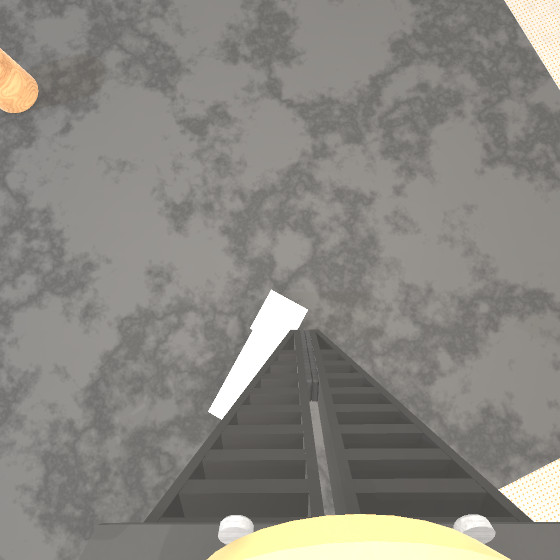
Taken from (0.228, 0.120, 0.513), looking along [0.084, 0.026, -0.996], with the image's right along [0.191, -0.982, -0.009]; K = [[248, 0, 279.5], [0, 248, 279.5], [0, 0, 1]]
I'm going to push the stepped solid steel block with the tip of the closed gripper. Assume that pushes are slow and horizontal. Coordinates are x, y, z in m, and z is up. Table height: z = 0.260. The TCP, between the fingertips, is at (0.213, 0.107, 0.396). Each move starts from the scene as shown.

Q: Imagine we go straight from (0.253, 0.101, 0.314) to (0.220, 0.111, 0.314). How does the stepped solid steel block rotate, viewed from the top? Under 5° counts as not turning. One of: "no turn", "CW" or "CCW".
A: no turn

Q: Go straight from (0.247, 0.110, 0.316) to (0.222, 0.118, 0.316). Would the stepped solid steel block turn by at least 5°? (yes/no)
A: no
